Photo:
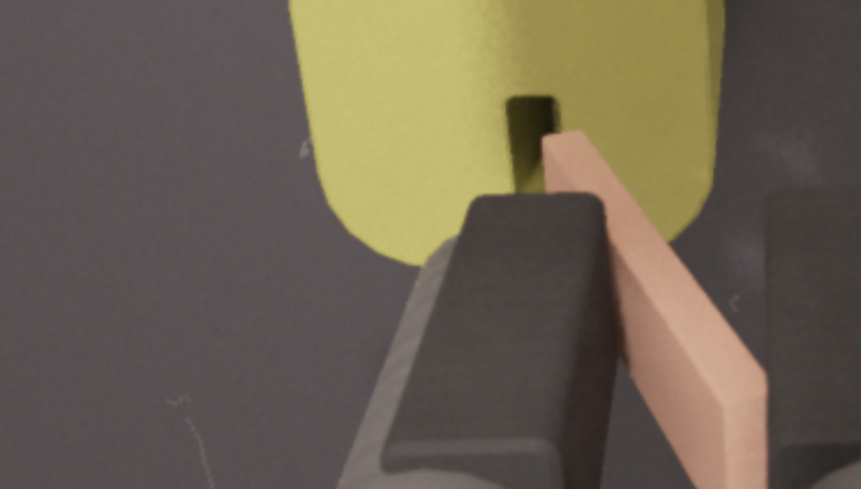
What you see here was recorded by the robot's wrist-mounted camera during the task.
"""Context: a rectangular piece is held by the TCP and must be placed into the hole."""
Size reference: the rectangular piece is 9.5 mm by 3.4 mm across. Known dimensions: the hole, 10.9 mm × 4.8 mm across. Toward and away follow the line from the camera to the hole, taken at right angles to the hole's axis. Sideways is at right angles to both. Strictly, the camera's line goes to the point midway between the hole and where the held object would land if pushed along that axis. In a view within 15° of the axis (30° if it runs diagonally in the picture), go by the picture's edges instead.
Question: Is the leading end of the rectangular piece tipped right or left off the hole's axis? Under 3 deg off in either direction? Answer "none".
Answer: Left
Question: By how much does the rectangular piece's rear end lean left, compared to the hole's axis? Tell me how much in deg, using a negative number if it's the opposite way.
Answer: -21
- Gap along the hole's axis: 8 mm
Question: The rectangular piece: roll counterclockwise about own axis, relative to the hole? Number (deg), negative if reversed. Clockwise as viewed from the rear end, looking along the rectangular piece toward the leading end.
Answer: -1
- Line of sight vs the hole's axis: 26 deg
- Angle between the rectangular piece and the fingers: 24 deg
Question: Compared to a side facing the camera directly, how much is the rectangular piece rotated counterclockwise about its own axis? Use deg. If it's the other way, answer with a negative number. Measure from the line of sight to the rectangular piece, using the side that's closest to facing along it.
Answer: -26
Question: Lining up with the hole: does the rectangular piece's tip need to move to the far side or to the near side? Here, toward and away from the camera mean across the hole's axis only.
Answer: Far side
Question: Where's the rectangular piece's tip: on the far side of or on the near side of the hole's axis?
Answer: Near side
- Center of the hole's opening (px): [536, 153]
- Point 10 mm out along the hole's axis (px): [517, 203]
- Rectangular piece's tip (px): [566, 185]
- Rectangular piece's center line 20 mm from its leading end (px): [641, 298]
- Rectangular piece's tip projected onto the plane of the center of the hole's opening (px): [579, 145]
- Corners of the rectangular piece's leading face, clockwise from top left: [541, 136], [583, 129], [590, 232], [550, 240]
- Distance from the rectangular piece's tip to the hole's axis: 4 mm
